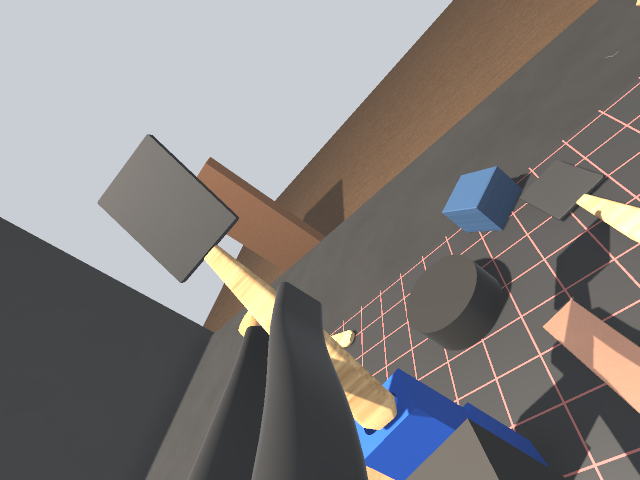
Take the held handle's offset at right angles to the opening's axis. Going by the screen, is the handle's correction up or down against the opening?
The correction is up on the screen.
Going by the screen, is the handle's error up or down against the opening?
The error is down on the screen.
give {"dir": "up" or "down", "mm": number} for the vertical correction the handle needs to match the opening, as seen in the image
{"dir": "up", "mm": 1}
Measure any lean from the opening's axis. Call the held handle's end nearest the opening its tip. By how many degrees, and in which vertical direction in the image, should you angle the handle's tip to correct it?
14° up
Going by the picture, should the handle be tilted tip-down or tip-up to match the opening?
tip-up
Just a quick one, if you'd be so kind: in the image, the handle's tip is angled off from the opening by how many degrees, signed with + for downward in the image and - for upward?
+14°
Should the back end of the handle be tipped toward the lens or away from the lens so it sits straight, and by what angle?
Toward the lens, 15°
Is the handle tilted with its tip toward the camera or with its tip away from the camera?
It's tilted 15° with its tip toward the camera.
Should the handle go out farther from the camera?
Yes
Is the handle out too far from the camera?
No
